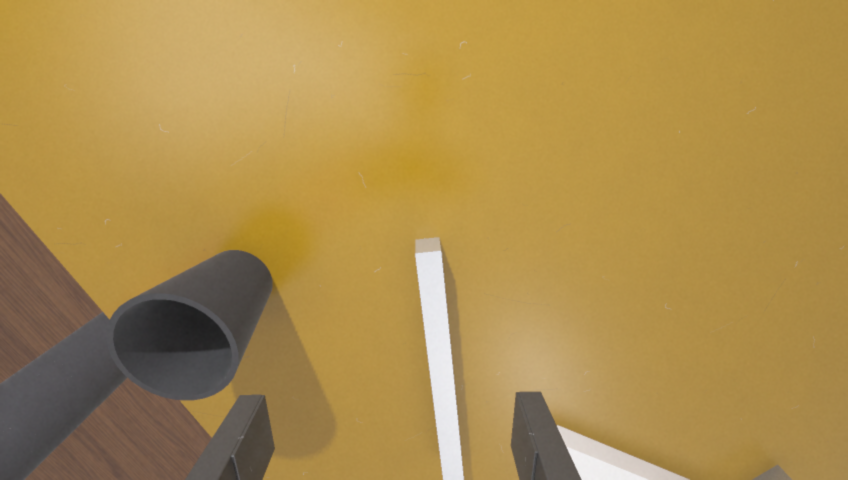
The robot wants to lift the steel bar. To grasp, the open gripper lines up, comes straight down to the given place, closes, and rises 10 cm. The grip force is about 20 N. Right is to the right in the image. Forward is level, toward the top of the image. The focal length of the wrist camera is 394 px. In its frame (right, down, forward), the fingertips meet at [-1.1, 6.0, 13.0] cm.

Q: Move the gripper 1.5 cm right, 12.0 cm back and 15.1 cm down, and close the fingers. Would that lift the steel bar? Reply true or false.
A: true
